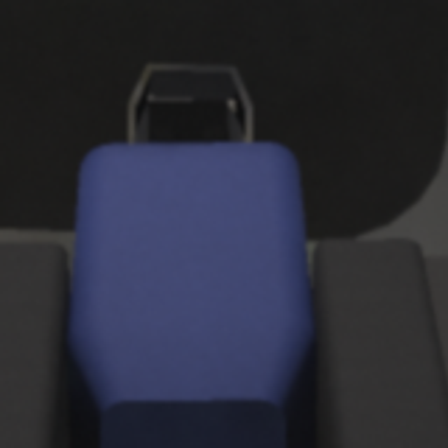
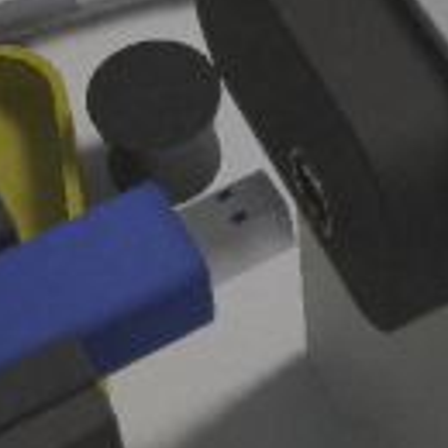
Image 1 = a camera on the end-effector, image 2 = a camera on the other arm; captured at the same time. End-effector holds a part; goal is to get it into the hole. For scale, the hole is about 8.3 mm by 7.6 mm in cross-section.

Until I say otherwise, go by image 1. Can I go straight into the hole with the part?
Not yet. Tilt the part's tail end 3 degrees to the left, pivoting on its tip. Then push it straight in.
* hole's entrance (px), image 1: x=190, y=116
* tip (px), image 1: x=188, y=143
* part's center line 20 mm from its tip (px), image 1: x=190, y=281
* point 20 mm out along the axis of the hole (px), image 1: x=177, y=249
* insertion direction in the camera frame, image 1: [0.08, -0.42, 0.90]
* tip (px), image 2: x=277, y=203
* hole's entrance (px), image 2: x=310, y=187
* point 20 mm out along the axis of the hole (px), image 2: x=153, y=258
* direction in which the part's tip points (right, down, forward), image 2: [0.88, -0.38, 0.30]
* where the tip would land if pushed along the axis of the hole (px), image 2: x=310, y=188
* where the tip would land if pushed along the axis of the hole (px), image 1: x=191, y=116
